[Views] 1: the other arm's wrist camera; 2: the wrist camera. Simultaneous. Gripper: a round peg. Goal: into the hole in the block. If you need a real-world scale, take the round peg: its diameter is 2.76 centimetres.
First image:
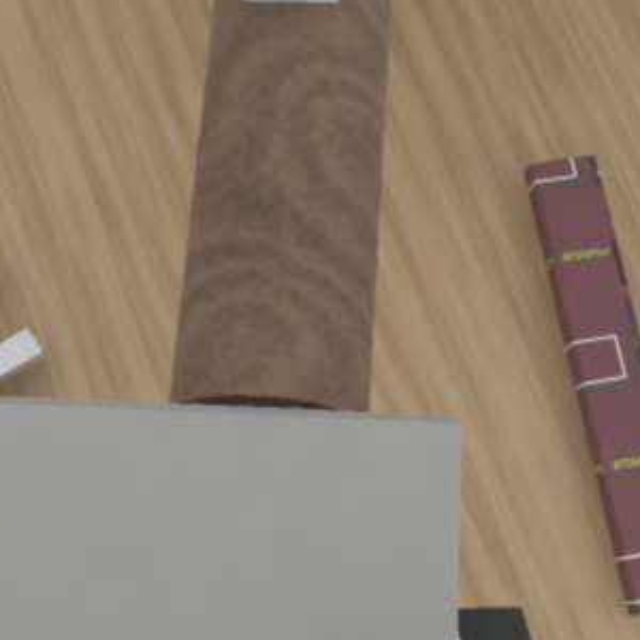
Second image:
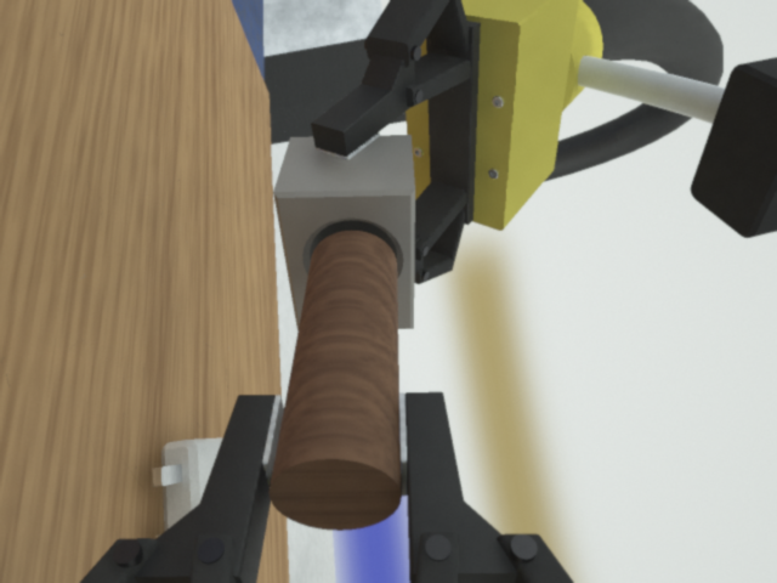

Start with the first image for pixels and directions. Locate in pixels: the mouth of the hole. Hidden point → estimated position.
(268, 445)
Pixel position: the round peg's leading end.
(268, 425)
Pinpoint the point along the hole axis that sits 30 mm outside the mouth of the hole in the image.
(284, 246)
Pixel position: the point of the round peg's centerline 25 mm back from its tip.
(282, 259)
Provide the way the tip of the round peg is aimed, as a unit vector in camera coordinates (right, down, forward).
[-0.06, 0.96, -0.27]
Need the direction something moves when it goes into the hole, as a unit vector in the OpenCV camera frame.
[-0.06, 0.96, -0.27]
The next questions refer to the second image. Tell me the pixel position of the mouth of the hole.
(353, 261)
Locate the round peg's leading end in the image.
(353, 266)
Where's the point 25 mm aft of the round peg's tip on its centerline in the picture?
(349, 319)
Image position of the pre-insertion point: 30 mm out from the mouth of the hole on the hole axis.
(348, 324)
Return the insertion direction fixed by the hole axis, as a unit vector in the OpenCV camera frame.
[0.00, -0.64, 0.77]
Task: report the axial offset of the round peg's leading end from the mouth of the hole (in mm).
2.8
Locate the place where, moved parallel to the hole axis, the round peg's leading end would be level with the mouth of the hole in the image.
(354, 261)
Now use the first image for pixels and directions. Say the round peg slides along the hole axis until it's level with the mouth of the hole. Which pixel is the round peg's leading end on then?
(266, 444)
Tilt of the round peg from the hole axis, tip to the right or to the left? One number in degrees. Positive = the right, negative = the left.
0
